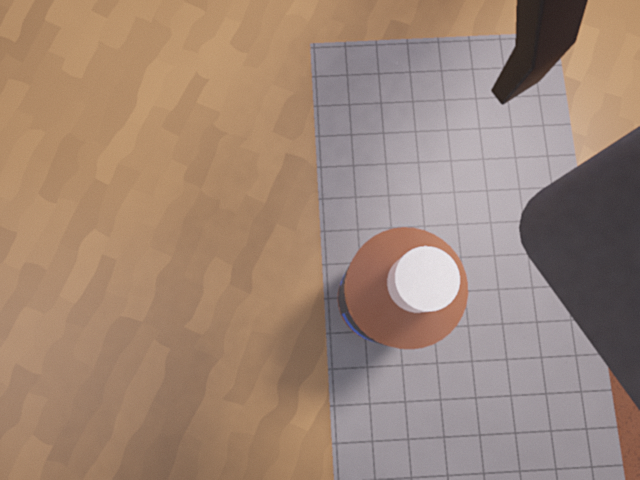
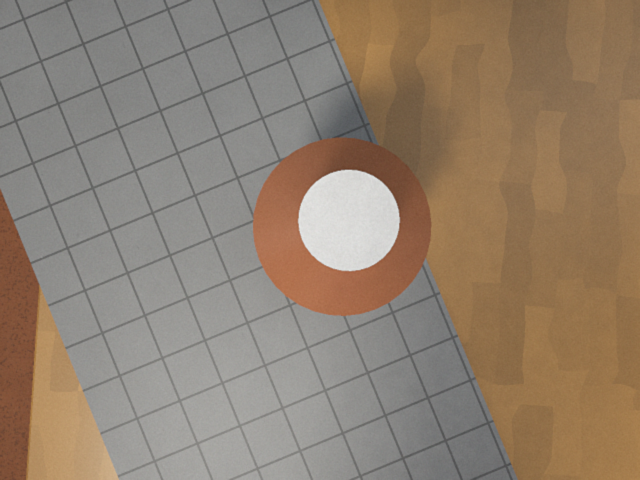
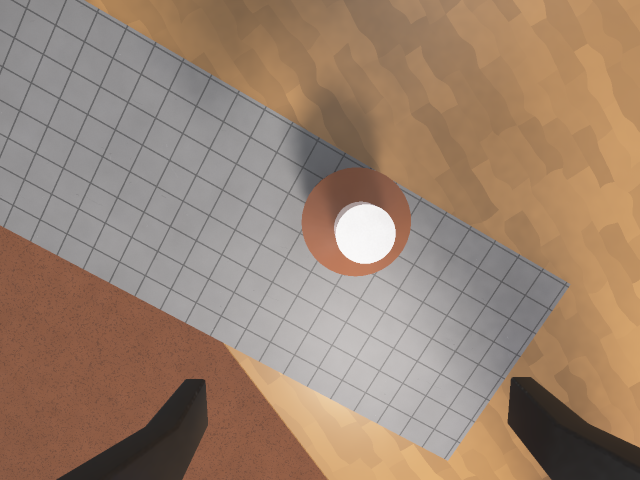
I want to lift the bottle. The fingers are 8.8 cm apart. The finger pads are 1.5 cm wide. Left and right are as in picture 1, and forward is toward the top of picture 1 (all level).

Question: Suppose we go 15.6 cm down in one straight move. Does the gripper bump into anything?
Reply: No.
